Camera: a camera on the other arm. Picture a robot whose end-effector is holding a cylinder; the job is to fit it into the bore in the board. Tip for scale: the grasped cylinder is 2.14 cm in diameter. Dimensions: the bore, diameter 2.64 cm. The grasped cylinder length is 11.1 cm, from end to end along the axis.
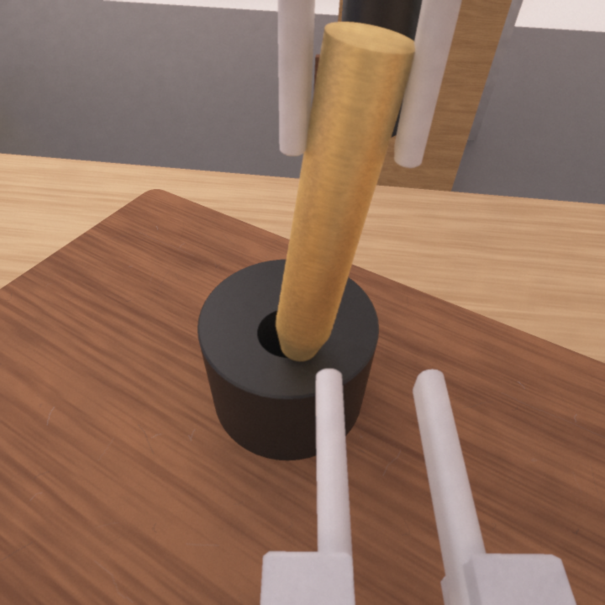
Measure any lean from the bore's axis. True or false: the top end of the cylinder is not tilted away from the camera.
False

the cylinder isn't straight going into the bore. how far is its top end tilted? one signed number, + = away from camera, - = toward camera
+2°

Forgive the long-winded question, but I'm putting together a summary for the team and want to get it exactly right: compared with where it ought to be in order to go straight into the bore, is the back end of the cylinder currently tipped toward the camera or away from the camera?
Away

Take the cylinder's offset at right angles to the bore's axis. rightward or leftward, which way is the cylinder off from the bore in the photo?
rightward

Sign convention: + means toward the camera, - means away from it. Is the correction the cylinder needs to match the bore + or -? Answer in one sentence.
The correction is -.

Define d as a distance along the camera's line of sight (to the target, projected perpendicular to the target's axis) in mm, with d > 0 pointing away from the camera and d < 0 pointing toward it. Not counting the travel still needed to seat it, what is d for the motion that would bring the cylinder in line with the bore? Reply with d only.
8

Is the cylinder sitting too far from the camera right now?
No

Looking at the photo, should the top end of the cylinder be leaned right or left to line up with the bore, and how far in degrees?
Left, 7°

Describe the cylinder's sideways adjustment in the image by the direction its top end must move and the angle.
Left, 7°
